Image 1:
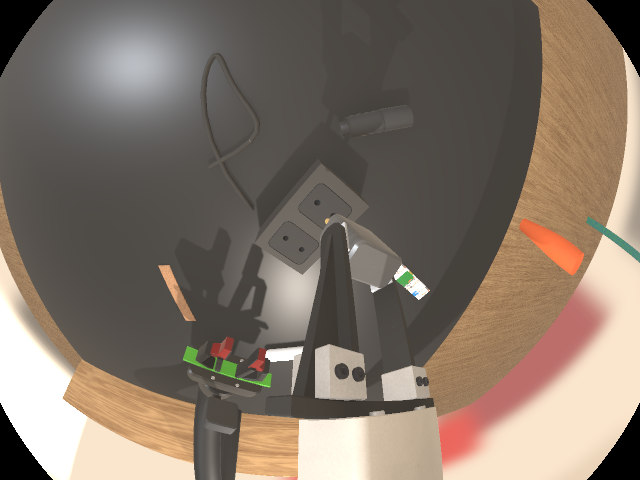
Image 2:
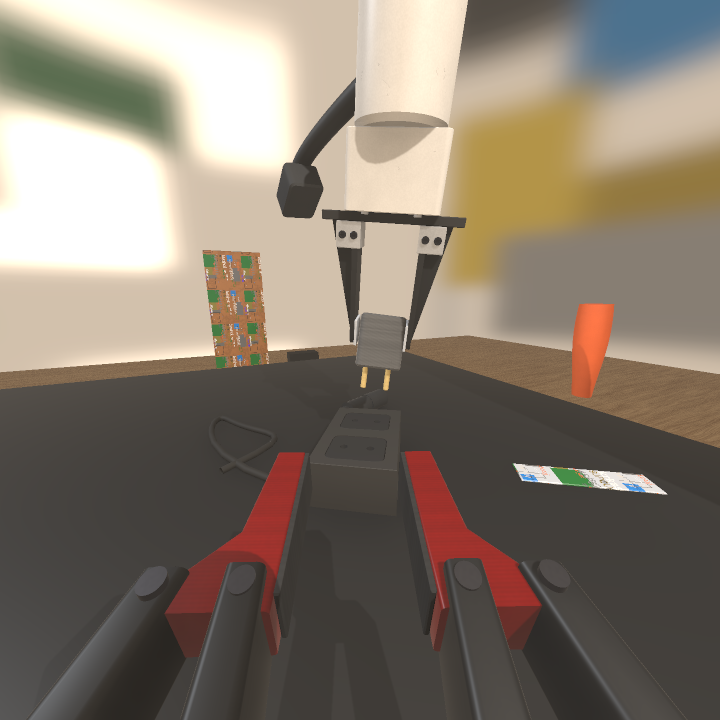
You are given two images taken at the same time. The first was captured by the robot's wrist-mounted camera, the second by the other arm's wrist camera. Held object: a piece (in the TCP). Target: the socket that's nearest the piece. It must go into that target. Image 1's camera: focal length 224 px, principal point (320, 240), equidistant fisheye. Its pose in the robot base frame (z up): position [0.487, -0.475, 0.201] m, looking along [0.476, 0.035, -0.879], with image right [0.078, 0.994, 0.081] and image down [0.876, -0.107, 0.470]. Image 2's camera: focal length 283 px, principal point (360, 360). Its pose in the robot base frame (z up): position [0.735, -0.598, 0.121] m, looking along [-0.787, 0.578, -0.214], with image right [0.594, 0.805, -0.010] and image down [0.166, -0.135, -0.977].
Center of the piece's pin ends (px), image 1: (337, 225)
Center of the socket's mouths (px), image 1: (325, 209)
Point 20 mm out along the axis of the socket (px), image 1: (328, 217)
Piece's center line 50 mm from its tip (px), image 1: (365, 257)
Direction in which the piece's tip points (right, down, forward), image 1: [-0.26, -0.42, 0.87]
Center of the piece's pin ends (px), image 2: (374, 388)
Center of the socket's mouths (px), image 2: (366, 421)
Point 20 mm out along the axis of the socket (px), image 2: (365, 398)
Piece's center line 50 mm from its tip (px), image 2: (381, 329)
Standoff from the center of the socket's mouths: 28.6 mm
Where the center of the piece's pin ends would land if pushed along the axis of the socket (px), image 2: (374, 420)
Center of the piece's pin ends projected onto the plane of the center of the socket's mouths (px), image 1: (332, 212)

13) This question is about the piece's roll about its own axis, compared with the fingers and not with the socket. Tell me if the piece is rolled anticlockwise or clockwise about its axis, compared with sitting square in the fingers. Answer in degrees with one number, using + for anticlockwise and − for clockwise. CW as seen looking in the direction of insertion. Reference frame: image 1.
10

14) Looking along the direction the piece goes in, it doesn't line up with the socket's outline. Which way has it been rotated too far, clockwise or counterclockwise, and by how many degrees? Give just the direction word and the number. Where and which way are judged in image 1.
counterclockwise 10

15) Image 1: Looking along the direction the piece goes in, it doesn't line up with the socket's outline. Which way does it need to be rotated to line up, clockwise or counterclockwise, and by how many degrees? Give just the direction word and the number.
clockwise 10

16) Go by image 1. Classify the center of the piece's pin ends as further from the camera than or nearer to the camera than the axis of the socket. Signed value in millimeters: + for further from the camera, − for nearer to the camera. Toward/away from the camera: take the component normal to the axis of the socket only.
5.0

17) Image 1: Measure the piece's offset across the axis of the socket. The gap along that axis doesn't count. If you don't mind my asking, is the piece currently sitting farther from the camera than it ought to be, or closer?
farther

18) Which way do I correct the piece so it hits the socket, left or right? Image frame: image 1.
left

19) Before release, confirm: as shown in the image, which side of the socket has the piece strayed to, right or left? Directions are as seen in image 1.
Right

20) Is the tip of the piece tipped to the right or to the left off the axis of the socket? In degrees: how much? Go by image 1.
Left, 10°

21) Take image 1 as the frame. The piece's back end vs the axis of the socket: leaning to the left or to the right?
Right
